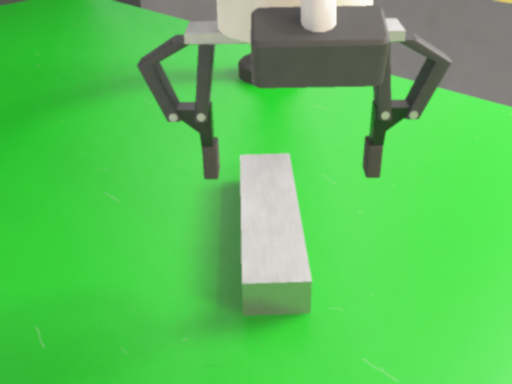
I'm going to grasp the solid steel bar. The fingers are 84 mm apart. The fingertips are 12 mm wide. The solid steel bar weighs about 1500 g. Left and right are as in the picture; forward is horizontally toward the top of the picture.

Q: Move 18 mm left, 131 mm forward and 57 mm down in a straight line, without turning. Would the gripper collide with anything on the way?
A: No
